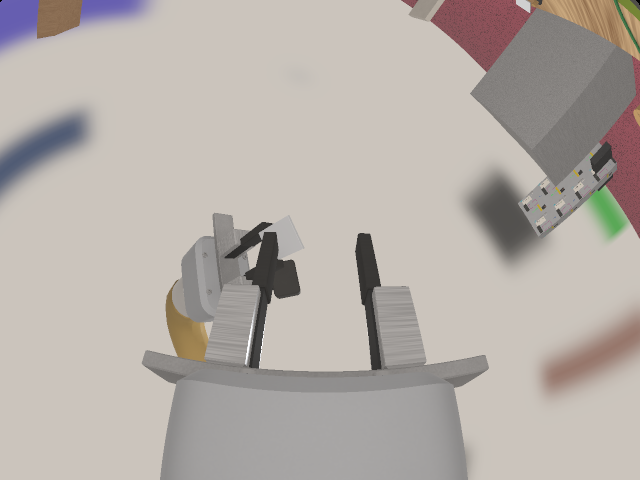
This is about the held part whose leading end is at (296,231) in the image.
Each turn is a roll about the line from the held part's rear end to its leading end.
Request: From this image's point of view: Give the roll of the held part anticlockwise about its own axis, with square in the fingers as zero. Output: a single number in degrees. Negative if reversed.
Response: 22

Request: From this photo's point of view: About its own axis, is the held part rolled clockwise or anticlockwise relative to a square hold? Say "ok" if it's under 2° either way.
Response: Anticlockwise

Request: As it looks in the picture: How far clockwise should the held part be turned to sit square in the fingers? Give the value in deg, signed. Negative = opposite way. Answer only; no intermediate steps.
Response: 22

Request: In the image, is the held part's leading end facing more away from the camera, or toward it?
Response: Toward

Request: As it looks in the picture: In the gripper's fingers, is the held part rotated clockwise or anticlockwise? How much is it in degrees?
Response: Anticlockwise, 22°
